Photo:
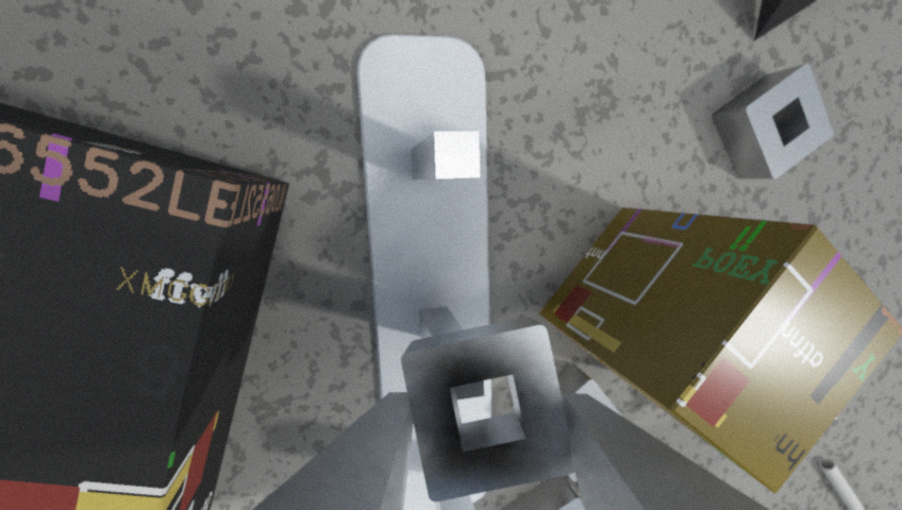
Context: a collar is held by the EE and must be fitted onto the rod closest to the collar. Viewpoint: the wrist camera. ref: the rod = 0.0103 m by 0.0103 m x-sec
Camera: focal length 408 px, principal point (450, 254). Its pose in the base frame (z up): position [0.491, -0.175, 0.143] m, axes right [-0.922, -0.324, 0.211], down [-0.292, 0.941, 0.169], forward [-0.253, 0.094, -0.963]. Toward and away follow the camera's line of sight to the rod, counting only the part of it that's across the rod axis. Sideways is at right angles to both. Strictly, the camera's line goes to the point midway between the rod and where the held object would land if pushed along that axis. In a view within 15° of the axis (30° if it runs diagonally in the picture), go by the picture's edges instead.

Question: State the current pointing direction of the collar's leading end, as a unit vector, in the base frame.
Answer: [-0.27, 0.12, -0.95]
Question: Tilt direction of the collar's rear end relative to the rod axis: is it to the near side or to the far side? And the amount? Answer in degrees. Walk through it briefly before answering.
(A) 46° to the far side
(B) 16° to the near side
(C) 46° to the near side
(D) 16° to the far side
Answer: If it were straight, the collar would be seen about 33° from end-on
It's seen about 17° from end-on
Its rear end leans 33 - 17 = 16° to the near side, so its leading end points to the far side
Answer: B
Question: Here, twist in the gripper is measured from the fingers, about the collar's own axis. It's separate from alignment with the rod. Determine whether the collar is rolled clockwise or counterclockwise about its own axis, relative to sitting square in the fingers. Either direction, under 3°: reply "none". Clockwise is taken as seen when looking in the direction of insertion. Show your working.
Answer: Across its leading end, its midline runs from (420, 403) to (545, 377)
Square in the fingers, that would run from (419, 390) to (546, 391)
So it's rolled about 12° counterclockwise
Answer: counterclockwise
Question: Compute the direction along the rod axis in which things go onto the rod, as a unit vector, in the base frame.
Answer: [0.00, 0.00, -1.00]
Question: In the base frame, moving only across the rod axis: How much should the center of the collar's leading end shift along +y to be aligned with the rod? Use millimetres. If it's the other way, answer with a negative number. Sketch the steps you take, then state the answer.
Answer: Move right ≈ -2.7 mm, along [-0.69, -0.73, 0.00]
Move to the far side ≈ -1.2 mm, along [-0.73, 0.69, 0.00]
y: -2.7 × -0.73 + -1.2 × 0.69 = 1.1 mm
Answer: 1.1
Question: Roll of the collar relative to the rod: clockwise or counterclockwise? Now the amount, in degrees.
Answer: counterclockwise, 9°
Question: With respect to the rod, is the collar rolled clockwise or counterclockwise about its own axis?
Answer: counterclockwise
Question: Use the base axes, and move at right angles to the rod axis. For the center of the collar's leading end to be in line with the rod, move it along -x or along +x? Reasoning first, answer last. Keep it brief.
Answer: Move right ≈ -2.7 mm, along [-0.69, -0.73, 0.00]
Move to the far side ≈ -1.2 mm, along [-0.73, 0.69, 0.00]
x: -2.7 × -0.69 + -1.2 × -0.73 = 2.7 mm
Answer: +x
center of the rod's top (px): (464, 380)
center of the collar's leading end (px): (482, 390)
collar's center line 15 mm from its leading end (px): (487, 412)
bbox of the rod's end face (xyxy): [444, 359, 484, 401]
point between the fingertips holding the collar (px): (487, 404)
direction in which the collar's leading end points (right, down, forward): [0.01, 0.04, 1.00]
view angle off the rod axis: 30°
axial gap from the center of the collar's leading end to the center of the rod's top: 6.3 mm
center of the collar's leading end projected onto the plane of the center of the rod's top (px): (475, 378)
